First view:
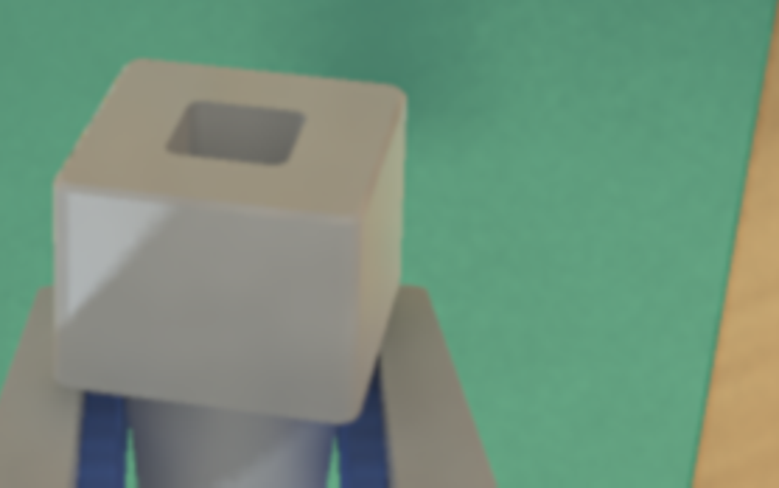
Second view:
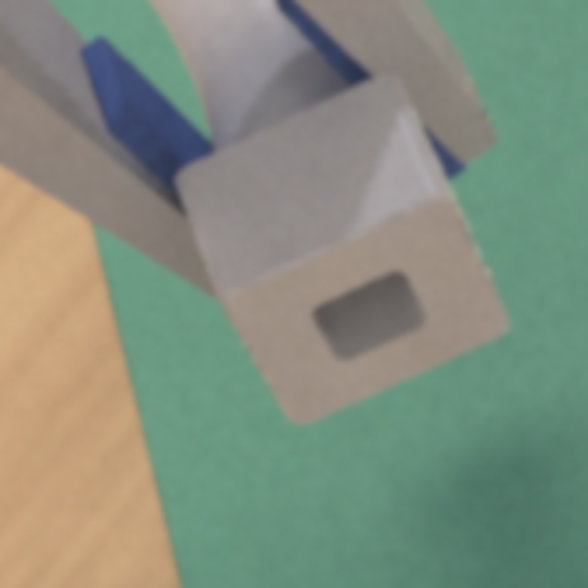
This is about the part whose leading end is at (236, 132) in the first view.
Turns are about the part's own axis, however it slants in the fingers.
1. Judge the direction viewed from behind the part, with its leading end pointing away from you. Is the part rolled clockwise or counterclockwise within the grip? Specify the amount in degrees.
12° counterclockwise
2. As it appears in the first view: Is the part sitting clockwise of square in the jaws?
yes
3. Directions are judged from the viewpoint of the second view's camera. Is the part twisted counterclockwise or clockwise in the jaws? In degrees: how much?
12° clockwise
